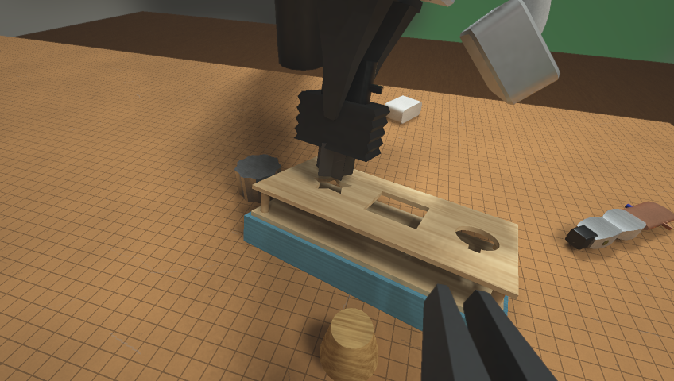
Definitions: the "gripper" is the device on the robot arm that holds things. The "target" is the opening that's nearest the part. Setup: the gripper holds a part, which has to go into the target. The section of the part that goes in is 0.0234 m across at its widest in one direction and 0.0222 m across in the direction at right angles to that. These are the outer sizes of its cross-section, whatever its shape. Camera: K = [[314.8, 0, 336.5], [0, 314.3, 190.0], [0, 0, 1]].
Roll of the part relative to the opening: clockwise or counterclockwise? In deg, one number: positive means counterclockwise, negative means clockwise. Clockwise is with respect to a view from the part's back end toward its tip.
-1
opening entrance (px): (331,183)
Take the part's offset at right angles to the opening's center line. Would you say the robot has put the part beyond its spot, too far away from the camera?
Yes
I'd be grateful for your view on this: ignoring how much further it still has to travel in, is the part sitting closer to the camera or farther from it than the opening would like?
farther
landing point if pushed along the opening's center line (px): (331,182)
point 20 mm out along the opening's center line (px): (336,153)
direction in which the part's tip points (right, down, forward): [-0.15, 0.89, 0.43]
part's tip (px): (332,173)
